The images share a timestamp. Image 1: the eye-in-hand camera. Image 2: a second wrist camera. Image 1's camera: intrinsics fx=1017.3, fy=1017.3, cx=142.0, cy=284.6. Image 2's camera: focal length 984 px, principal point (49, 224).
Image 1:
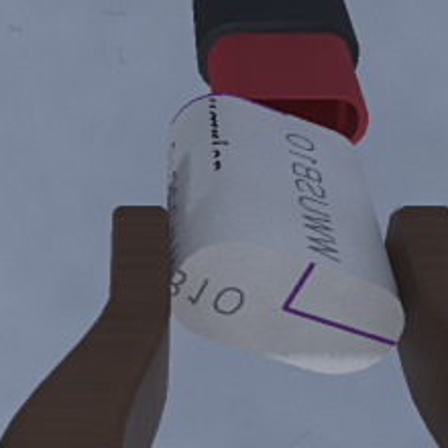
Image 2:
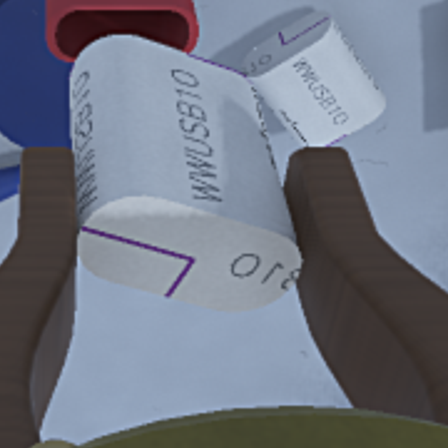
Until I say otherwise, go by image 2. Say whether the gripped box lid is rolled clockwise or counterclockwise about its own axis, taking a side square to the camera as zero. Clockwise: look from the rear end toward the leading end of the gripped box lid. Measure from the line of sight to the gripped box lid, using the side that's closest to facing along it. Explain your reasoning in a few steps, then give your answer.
Across its leading end, its midline runs from (74, 62) to (248, 120)
Square to the camera, that would run from (68, 109) to (261, 75)
So it's rolled about 34° clockwise
So: clockwise
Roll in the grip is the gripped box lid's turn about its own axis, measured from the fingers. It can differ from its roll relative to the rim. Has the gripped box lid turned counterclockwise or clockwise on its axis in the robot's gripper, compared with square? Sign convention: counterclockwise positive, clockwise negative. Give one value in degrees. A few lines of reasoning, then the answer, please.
Across its leading end, its midline runs from (74, 62) to (248, 120)
Square in the fingers, that would run from (66, 92) to (260, 91)
So it's rolled about 22° clockwise
So: -22
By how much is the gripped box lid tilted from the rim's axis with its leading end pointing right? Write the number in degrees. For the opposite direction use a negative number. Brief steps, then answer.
Leading end at (163, 92)
30 mm back along its center line: (185, 230)
If it were straight, that would be at (184, 223)
The difference has a component of 0.9 px right
At about 7.89 px/mm, that's 0.9 / 7.89 = 0.1 mm
Its rear end leans asin(0.1 / 30) = 0° that way
So: 0
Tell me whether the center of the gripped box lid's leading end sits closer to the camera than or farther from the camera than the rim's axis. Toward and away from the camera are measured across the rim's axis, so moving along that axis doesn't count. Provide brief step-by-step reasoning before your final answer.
Image 2: leading end at (163, 92), rim at (122, 35)
Image 1: leading end at (263, 155), rim at (291, 123)
Let g be the gap along the axis, d the offset away from image 2's camera, and s the offset to the right in image 2
s ≈ 5.1 mm
In image 2 it looks 9.2 mm out along the axis: 0.51 g + 0.86 d - 0.03 s = 9.2
In image 1 it looks 3.6 mm out along the axis: 0.55 g - 0.83 d - 0.07 s = 3.6
Solving: g = 12.5 mm, d = 3.5 mm
So: farther
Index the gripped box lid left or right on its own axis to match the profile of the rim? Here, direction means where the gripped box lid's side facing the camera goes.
left
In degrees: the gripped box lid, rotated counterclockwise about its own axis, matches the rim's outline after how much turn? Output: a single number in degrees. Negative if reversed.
22
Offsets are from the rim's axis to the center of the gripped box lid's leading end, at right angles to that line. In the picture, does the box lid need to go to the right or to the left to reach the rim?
It needs to go to the left.
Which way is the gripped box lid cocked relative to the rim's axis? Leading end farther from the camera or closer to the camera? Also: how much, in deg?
2° closer
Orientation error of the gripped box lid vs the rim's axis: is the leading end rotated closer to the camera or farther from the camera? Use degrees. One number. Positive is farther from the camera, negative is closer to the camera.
-2
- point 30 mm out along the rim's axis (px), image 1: (315, 244)
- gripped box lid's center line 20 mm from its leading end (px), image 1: (276, 237)
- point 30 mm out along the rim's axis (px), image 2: (134, 148)
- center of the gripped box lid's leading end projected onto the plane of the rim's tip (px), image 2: (156, 48)
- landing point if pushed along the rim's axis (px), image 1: (256, 110)
